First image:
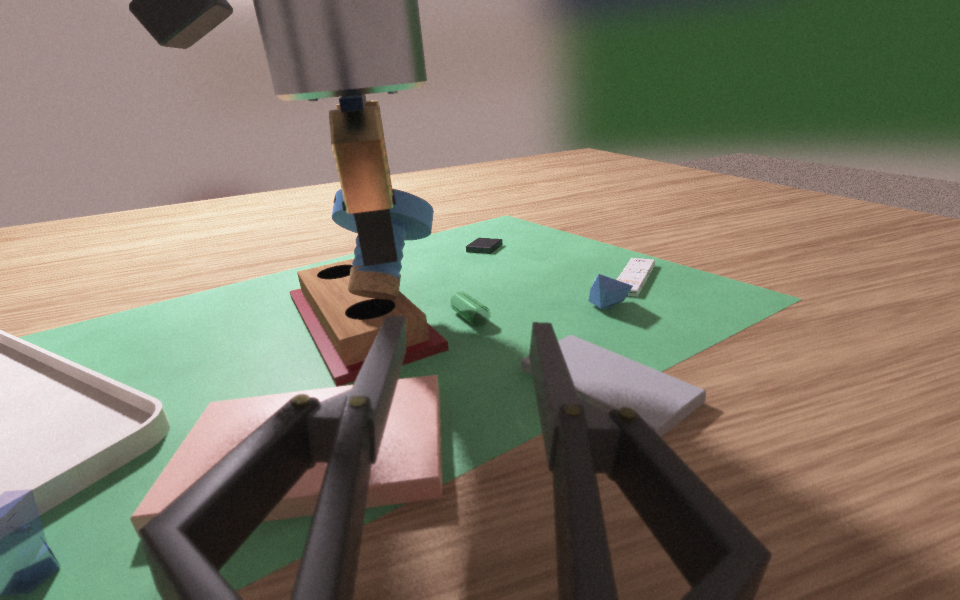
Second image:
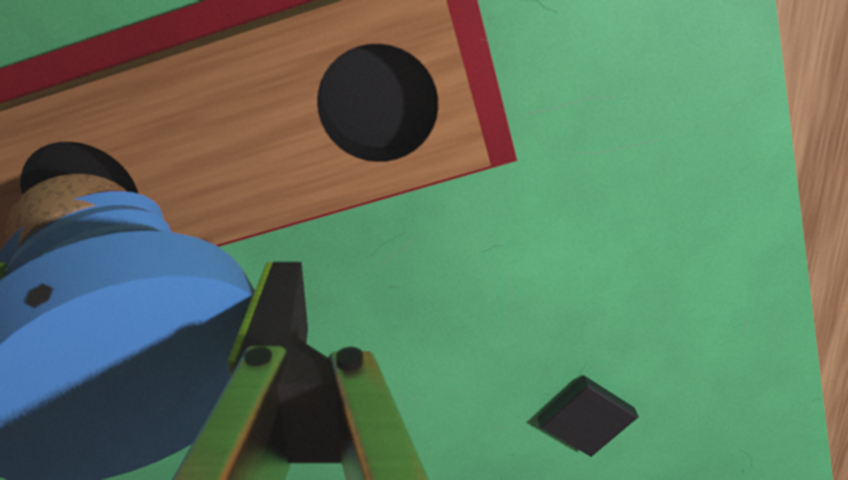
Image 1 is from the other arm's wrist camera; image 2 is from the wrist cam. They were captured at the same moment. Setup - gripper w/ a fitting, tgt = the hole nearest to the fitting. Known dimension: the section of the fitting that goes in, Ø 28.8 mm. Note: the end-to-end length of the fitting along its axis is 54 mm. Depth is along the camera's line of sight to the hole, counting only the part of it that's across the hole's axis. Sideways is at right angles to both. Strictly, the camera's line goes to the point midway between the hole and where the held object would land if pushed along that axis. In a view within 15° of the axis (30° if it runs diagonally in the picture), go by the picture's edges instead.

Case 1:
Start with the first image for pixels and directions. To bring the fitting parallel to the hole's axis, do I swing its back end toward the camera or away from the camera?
Toward
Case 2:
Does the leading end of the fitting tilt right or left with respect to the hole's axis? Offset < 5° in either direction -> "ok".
Left
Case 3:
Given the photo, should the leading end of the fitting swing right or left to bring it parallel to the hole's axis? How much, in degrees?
Right, 18°
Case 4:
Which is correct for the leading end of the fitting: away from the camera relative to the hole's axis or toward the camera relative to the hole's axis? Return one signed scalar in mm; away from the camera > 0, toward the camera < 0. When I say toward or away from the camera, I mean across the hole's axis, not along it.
0.6
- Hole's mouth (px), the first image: [370, 308]
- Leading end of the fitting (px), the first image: [373, 294]
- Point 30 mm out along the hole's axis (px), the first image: [361, 259]
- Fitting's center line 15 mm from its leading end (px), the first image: [376, 269]
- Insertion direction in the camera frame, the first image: [0.09, 0.91, 0.40]
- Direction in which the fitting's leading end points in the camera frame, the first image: [-0.09, 0.98, -0.17]
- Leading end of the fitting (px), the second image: [73, 220]
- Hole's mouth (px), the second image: [80, 195]
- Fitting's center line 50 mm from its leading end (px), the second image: [129, 371]
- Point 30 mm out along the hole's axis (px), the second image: [20, 255]
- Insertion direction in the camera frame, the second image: [-0.03, -0.48, 0.88]
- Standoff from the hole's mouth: 7.9 mm
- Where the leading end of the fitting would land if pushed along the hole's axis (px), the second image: [87, 206]
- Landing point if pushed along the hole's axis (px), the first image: [375, 307]
